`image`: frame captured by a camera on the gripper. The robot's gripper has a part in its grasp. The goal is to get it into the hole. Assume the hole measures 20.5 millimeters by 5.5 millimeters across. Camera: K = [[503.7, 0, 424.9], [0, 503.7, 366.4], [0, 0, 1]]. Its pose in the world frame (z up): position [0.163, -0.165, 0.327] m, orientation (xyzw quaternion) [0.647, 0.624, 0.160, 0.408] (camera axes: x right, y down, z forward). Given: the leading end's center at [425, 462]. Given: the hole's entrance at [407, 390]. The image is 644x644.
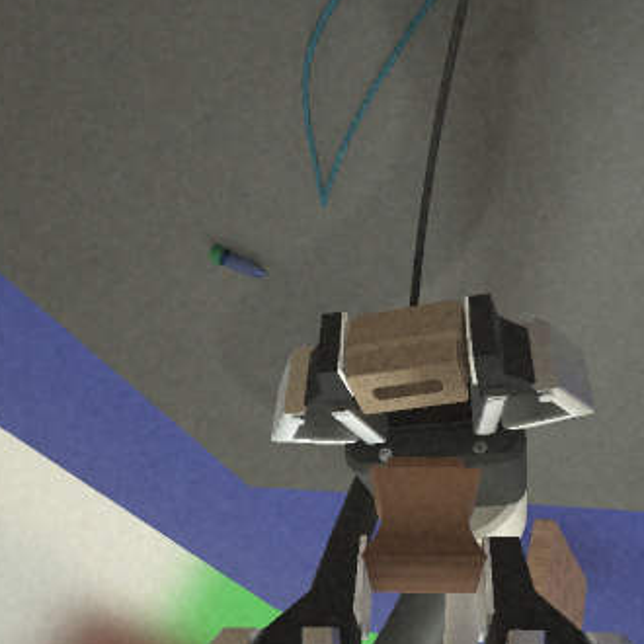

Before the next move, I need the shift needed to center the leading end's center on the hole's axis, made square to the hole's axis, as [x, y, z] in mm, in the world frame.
[-2.4, -5.3, 1.5]
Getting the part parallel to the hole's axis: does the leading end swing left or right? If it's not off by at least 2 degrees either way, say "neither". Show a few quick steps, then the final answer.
Leading end at [425, 462]
20 mm back along its center line: [424, 538]
If it were straight, that would be at [422, 536]
The difference has a component of 1.9 px right
At about 4.35 px/mm, that's 1.9 / 4.35 = 0.4 mm
Its rear end leans asin(0.4 / 20) = 1° that way, so its leading end points left
Answer: neither
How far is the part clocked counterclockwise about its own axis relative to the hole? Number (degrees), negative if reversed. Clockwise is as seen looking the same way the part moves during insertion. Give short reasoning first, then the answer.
Across its leading end, its midline runs from [388, 461] to [462, 462]
Matched to the hole, that would run from [389, 466] to [462, 457]
So it's rolled about 14° clockwise
Answer: -14
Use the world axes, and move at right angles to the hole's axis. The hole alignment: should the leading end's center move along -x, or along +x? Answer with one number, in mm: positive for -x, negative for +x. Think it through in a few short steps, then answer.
Move right ≈ -5.9 mm, along [0.22, 0.94, -0.27]
Move farther from the camera ≈ -1.2 mm, along [0.98, -0.21, 0.06]
x: -5.9 × 0.22 + -1.2 × 0.98 = -2.5 mm
Answer: 2.5
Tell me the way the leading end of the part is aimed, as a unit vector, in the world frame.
[-0.03, -0.29, -0.96]
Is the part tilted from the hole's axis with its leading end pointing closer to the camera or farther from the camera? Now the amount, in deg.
closer, 2 degrees
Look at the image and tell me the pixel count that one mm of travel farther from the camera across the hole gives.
2.3
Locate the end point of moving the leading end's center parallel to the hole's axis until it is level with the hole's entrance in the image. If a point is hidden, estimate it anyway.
[428, 393]
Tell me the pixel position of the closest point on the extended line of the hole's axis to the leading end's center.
[402, 458]
